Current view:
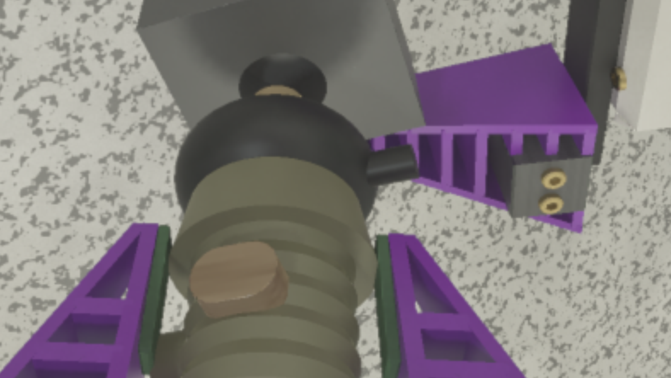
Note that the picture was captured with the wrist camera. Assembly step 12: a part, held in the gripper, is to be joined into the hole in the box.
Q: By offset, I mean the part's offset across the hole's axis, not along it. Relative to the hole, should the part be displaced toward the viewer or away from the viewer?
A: Away from the viewer
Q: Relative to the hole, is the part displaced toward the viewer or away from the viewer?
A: Toward the viewer
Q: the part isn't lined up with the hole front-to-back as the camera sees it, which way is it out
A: forward, toward the camera
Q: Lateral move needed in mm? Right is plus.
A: 1 mm
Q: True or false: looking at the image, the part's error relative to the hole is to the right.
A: False
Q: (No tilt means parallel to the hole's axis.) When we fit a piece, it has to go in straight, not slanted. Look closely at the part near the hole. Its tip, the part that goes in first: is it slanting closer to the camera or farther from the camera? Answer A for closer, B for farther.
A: A
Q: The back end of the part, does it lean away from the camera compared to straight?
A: Yes
